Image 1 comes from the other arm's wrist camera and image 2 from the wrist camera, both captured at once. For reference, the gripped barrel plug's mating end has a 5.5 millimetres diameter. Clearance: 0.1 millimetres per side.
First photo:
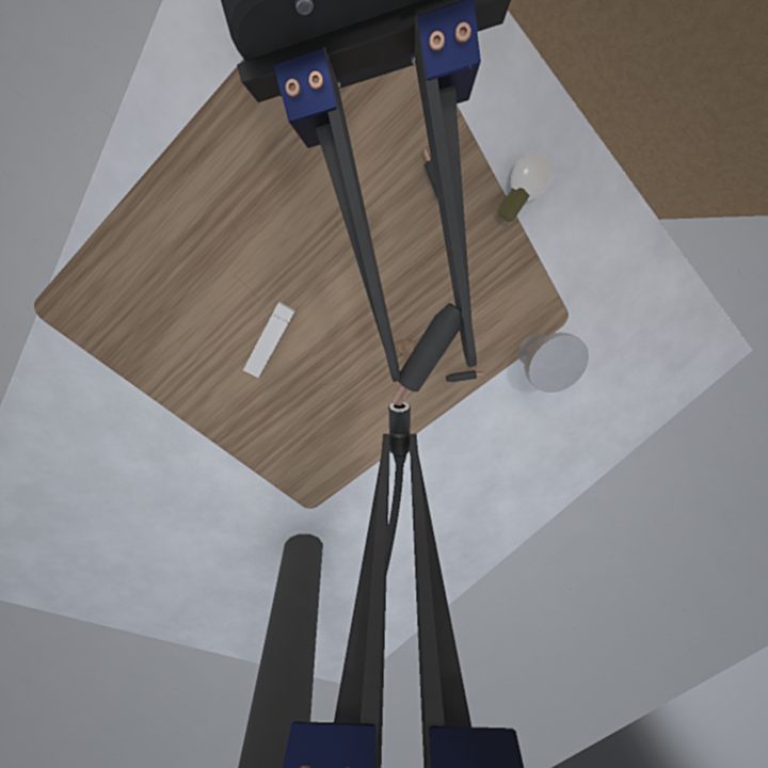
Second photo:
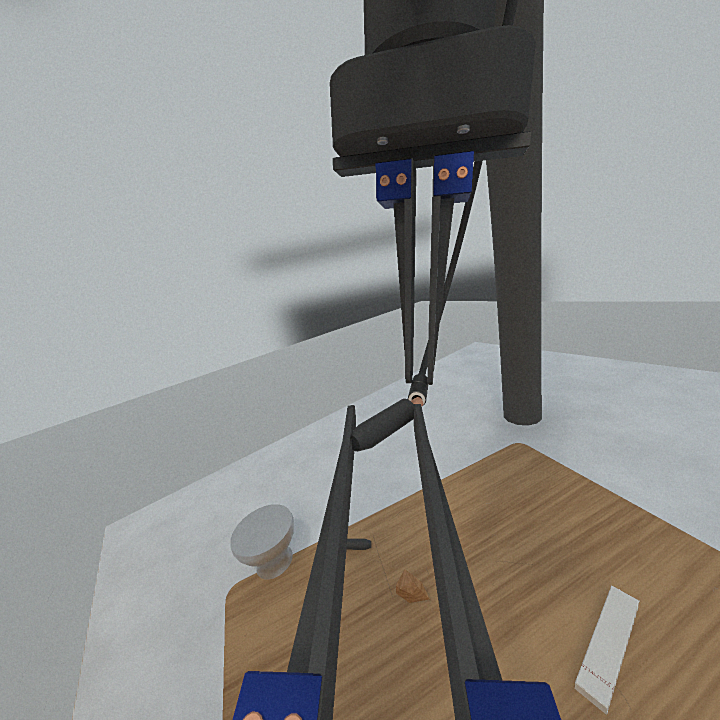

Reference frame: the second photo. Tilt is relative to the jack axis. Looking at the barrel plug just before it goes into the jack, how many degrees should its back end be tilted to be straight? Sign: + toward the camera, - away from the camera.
+5°

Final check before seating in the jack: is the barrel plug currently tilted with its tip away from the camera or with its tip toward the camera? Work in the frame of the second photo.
It is tilted with its tip 5° toward the camera.

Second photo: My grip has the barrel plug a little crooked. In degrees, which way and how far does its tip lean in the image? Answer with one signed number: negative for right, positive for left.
-30°

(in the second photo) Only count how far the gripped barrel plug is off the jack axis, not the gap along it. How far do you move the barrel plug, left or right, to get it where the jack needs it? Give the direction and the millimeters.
1.7 mm left
